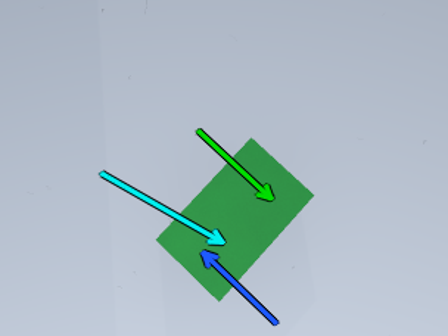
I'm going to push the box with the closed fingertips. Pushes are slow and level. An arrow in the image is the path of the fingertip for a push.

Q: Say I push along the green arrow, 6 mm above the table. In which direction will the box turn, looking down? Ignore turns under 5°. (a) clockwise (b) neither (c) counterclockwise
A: a
